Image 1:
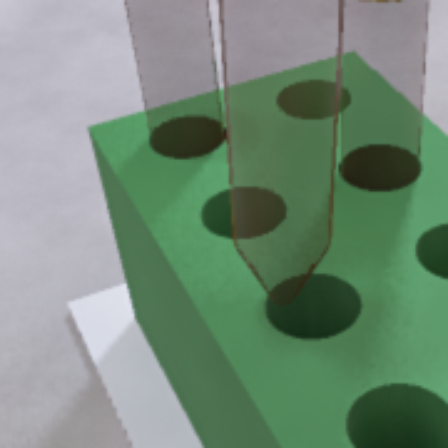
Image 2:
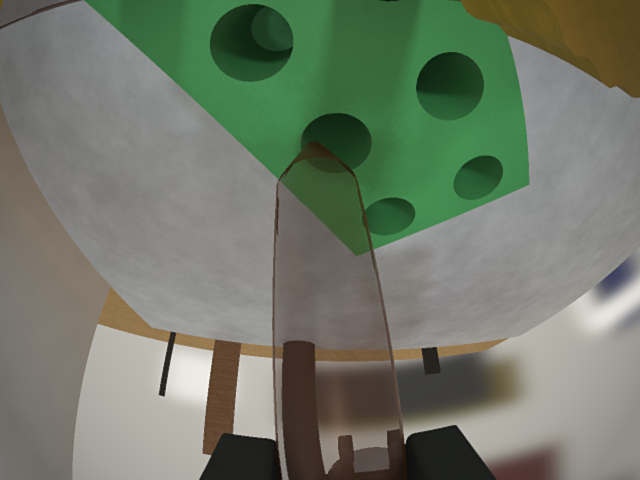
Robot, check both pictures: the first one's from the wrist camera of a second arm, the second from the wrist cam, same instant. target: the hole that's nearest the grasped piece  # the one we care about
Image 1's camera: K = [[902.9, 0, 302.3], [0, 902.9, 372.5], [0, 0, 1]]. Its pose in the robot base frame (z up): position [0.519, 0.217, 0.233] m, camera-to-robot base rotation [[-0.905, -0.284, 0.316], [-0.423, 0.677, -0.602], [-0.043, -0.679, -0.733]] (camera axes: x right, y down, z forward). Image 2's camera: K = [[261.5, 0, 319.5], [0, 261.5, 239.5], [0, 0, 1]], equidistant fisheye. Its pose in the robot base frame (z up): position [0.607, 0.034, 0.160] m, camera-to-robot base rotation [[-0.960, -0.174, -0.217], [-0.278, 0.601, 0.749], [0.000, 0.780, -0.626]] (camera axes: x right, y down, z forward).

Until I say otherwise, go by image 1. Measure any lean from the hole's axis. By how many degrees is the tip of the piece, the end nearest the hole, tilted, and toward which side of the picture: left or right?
3° to the left
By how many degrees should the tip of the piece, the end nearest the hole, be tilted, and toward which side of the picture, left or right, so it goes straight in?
3° to the right
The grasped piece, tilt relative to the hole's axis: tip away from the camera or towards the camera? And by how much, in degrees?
5° away
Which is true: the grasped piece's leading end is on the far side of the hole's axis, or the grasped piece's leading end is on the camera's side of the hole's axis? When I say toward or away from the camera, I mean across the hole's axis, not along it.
far side
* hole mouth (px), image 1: (313, 305)
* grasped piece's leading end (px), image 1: (282, 297)
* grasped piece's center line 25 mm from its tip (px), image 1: (282, 218)
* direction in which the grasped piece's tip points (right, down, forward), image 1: [-0.02, 0.62, 0.78]
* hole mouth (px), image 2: (336, 145)
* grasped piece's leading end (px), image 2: (313, 147)
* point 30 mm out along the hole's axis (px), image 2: (342, 208)
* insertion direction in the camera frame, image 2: [0.00, -0.78, 0.63]
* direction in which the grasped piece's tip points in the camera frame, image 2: [-0.07, -0.82, 0.57]
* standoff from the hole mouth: 1.9 mm
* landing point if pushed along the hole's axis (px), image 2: (313, 144)
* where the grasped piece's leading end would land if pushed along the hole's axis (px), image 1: (283, 303)
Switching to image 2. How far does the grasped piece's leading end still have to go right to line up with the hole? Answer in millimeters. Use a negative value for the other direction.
7.3
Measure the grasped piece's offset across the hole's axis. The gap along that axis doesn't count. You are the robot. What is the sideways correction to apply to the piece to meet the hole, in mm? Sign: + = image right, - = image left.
+7.3 mm
